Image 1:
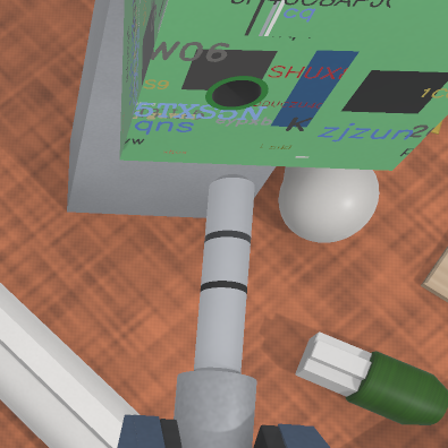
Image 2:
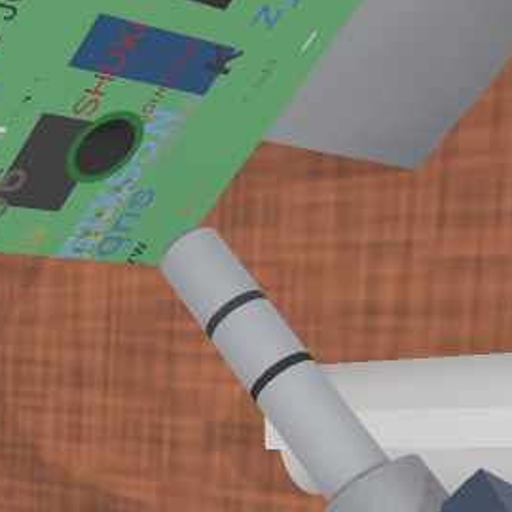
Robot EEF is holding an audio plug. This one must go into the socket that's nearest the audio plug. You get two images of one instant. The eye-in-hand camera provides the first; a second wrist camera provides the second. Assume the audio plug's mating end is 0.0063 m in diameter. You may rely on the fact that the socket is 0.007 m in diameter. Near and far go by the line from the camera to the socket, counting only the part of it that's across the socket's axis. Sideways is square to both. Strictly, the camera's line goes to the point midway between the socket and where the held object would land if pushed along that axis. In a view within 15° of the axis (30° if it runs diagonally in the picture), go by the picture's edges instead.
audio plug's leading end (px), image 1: [232, 180]
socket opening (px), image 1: [236, 93]
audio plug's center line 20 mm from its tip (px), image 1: [221, 311]
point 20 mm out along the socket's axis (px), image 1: [237, 216]
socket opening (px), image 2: [105, 147]
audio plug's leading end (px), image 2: [183, 244]
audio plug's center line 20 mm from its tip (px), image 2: [302, 404]
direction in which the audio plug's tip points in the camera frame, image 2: [-0.48, -0.79, 0.39]
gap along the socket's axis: 13.8 mm
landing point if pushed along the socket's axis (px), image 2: [110, 151]
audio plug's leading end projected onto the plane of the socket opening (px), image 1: [231, 97]
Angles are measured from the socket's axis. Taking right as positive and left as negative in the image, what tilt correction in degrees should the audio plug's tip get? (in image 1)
-4°
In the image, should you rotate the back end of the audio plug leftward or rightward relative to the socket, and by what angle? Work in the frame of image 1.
Rightward, 4°
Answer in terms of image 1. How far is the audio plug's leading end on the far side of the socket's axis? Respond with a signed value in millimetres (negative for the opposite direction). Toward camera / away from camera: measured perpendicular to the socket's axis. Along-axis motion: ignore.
0.9
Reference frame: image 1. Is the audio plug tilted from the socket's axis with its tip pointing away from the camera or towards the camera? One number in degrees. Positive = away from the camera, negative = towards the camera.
-2
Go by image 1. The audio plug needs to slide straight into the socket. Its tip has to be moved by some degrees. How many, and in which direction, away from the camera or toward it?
2 degrees, away from the camera.
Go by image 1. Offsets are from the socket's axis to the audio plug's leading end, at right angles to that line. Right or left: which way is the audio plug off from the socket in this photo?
It's off to the left.
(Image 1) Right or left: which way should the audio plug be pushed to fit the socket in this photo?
It should be pushed to the right.
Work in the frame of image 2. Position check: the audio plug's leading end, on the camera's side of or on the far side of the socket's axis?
far side
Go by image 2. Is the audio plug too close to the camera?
No.
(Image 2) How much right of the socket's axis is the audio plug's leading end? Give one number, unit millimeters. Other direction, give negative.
0.1
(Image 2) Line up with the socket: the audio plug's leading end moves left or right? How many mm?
0.1 mm left
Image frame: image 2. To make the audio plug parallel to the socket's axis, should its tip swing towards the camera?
no
